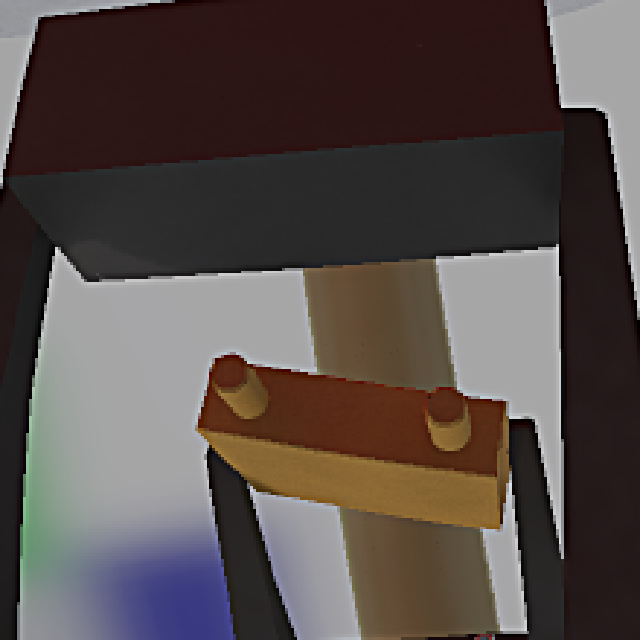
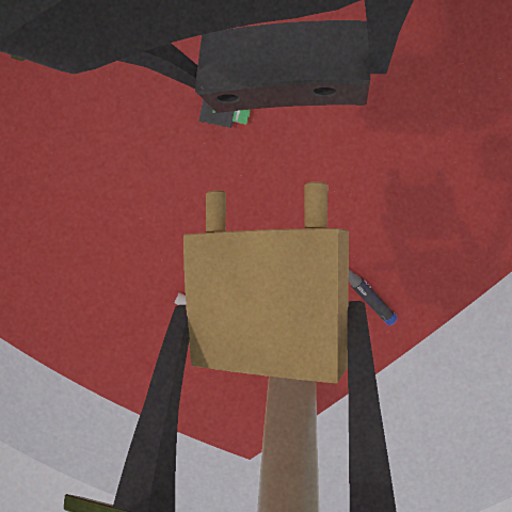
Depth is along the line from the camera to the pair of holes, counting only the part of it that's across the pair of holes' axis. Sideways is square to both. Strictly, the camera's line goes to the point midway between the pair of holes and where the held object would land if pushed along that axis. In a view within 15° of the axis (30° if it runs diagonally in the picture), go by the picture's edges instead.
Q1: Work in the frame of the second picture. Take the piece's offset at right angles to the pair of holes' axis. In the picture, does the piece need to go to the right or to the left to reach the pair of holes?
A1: It needs to go to the right.

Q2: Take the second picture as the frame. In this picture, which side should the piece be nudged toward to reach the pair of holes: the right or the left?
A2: It should be nudged toward the right.

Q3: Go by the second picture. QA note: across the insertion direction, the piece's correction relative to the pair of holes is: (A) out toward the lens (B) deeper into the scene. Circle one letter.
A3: B

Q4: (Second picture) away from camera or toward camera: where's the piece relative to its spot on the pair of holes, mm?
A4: toward camera, 11.2 mm
